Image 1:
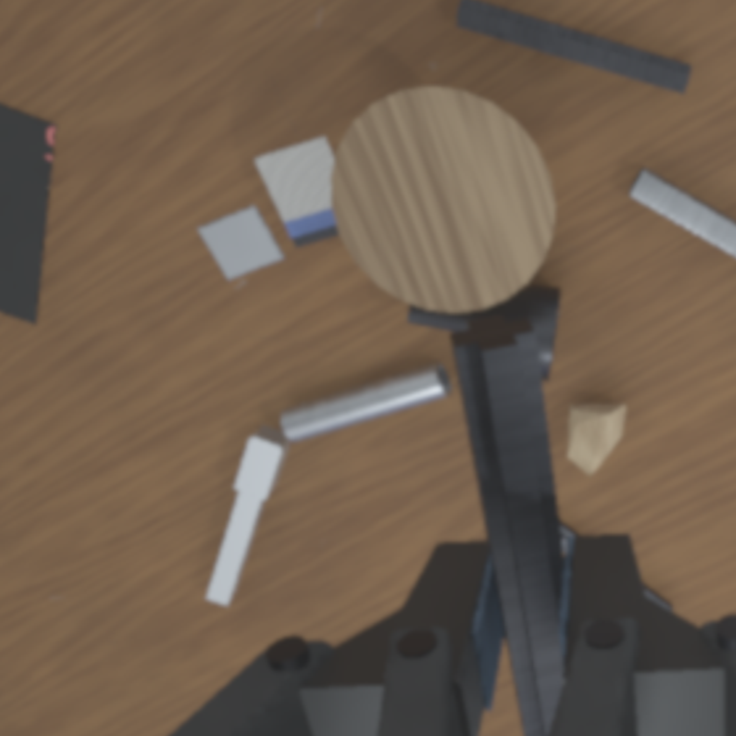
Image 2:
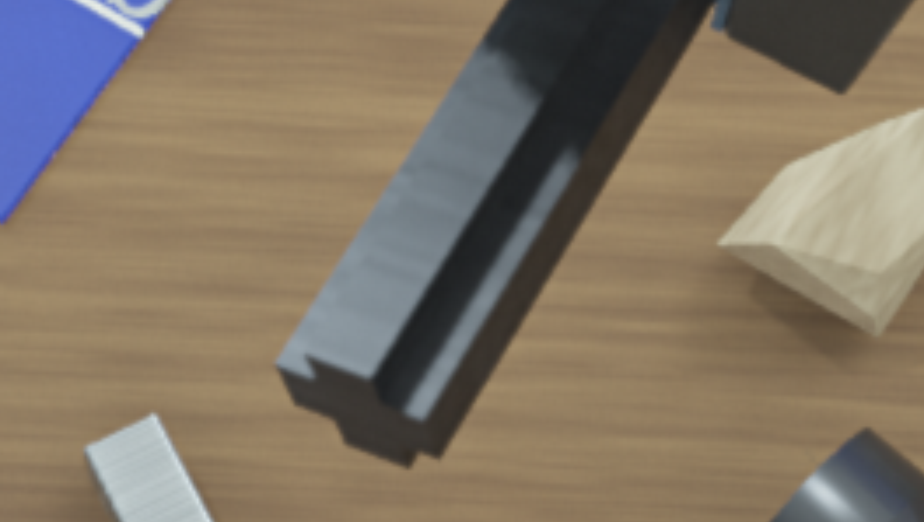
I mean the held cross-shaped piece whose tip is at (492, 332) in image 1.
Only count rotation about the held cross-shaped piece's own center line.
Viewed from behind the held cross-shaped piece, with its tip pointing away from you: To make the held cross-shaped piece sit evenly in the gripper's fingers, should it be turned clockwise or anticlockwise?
Anticlockwise
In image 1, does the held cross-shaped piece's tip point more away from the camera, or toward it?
Toward
